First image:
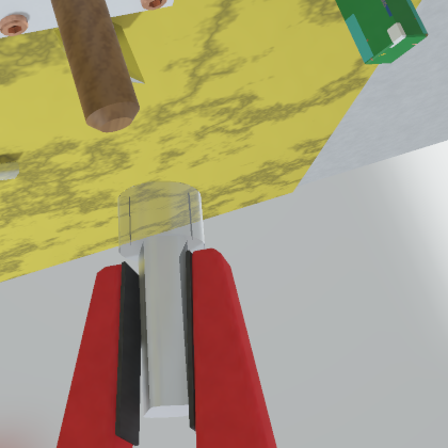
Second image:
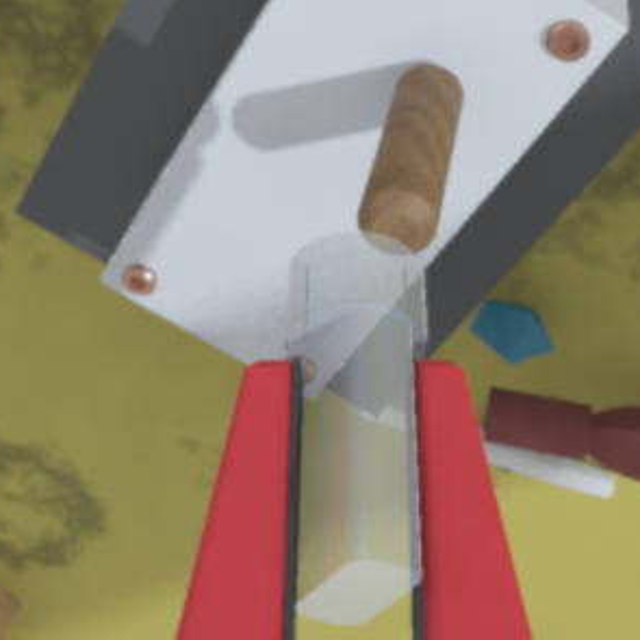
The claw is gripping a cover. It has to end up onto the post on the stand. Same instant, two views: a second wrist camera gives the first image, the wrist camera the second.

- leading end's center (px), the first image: [159, 197]
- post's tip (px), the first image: [116, 125]
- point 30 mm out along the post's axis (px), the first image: [169, 298]
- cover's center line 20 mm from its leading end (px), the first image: [165, 317]
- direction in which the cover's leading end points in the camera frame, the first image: [-0.05, -0.86, 0.50]
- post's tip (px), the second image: [394, 232]
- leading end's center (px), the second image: [356, 272]
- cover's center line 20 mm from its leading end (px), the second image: [356, 447]
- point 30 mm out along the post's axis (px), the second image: [345, 424]
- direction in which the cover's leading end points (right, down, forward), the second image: [0.00, -0.70, 0.71]
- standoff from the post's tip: 13.4 mm
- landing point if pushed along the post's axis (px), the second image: [377, 199]
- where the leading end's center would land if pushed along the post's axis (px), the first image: [136, 126]
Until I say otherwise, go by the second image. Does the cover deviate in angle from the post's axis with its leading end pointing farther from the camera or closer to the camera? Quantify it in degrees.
10.9° closer
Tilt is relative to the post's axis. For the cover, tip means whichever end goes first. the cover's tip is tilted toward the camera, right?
yes
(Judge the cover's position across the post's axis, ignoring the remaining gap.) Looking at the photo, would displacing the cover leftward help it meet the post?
No
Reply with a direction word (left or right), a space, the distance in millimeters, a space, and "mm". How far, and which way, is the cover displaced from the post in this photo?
left 2.9 mm
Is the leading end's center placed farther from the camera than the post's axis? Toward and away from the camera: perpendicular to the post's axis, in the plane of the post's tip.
no
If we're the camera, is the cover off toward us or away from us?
toward us
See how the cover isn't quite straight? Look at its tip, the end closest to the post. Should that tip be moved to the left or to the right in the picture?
Right
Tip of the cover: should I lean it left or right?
Right.
